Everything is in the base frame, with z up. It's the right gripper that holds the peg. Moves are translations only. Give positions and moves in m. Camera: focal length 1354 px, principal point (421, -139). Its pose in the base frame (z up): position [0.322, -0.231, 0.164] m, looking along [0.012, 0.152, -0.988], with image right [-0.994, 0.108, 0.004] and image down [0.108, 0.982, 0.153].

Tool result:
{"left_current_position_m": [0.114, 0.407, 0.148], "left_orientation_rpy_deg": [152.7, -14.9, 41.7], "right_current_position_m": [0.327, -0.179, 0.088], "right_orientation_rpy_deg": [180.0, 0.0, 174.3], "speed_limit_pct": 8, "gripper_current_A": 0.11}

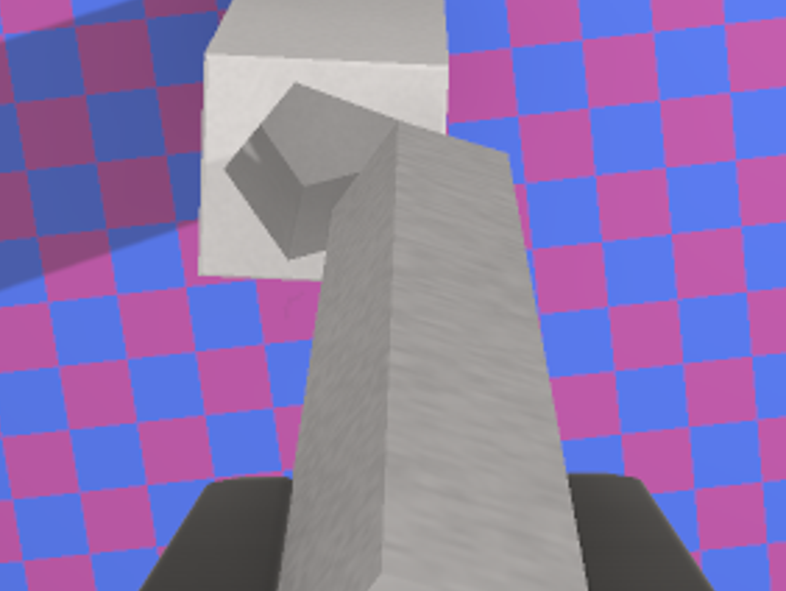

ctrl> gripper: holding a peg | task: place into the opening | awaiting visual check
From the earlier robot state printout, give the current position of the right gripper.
[0.327, -0.179, 0.088]
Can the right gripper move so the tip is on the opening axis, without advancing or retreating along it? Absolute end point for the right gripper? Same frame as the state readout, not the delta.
[0.337, -0.181, 0.088]
